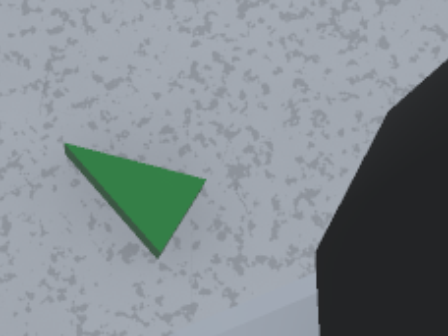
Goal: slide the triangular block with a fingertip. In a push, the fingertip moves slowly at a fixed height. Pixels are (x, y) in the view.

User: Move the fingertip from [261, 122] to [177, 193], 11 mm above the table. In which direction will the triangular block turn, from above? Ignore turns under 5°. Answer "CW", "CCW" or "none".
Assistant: CW
